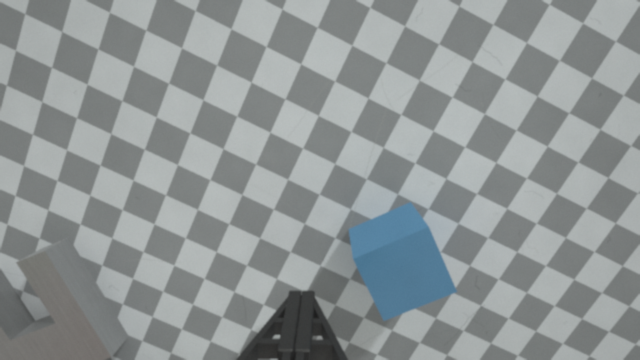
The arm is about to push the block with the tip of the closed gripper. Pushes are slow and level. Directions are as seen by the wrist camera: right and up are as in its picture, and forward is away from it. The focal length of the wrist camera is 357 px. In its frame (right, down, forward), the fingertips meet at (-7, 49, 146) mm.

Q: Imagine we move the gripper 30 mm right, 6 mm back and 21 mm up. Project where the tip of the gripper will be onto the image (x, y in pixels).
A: (377, 249)

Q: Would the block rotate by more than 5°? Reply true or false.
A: true

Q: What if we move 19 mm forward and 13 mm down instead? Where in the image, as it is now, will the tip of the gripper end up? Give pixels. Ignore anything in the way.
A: (304, 313)
